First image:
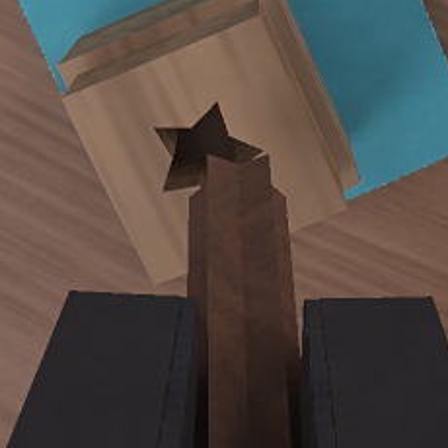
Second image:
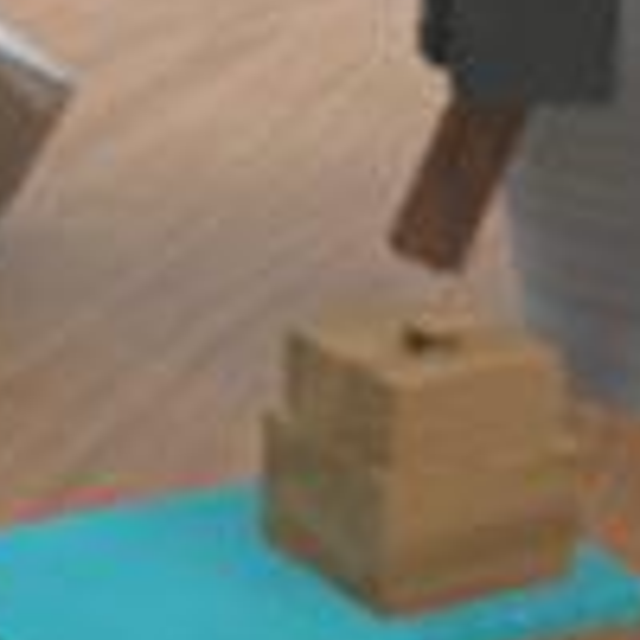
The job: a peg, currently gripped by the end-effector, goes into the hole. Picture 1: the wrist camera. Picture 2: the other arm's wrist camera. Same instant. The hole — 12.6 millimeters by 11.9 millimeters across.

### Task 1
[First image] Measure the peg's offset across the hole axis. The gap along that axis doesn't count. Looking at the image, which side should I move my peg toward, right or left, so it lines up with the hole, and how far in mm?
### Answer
Left, 4 mm
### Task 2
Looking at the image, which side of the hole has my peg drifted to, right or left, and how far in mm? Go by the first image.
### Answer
Right, 4 mm
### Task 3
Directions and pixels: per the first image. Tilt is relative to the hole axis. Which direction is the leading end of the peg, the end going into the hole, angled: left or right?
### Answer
left
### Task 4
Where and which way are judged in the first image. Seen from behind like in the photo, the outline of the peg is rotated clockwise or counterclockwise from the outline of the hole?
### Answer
clockwise
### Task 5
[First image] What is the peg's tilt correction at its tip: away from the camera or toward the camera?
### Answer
The tip needs 21° away from the camera.
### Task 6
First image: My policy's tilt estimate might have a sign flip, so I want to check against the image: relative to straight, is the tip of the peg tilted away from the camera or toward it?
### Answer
The tip is tilted toward the camera.
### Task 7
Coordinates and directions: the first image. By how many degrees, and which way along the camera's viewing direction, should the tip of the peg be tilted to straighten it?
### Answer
21° away from the camera
